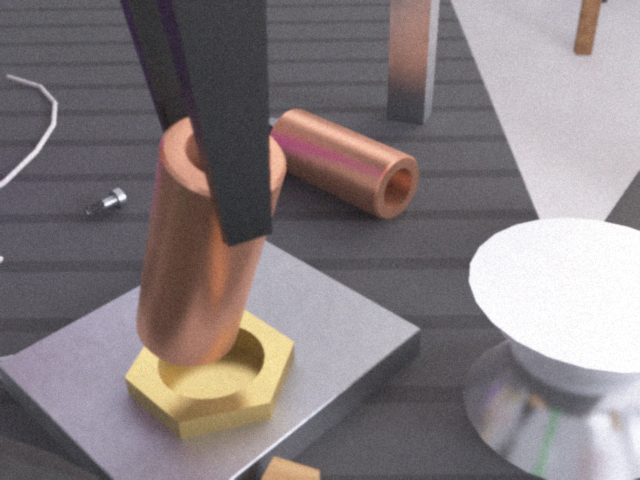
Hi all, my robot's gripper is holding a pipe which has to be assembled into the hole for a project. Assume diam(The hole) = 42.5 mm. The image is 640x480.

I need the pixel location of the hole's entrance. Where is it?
(211, 359)

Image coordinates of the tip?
(187, 323)

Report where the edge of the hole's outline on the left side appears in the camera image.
(157, 368)

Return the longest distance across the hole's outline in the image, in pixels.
108 px

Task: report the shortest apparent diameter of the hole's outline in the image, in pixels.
73 px

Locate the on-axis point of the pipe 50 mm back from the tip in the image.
(207, 232)

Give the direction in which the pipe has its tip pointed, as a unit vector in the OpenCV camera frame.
[-0.25, 0.67, 0.70]

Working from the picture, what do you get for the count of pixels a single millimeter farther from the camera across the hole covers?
1.7

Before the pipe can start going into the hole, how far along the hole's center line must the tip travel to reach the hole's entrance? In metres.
0.0245 m

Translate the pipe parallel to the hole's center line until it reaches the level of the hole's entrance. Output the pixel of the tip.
(194, 371)

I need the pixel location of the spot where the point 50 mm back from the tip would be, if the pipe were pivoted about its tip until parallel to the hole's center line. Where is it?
(170, 210)

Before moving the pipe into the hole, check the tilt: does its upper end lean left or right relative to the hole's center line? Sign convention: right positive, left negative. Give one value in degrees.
12

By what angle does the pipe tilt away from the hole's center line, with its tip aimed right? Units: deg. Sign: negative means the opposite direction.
-12

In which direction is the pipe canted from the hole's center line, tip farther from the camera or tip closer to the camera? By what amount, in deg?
farther, 14 degrees

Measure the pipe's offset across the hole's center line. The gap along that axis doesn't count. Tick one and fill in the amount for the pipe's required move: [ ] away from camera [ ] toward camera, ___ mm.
Away from camera, 5.2 mm

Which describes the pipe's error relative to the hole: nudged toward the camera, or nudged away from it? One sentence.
It's nudged toward the camera.

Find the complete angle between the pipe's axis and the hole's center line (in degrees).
19 degrees

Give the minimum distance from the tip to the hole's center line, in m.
0.0088 m
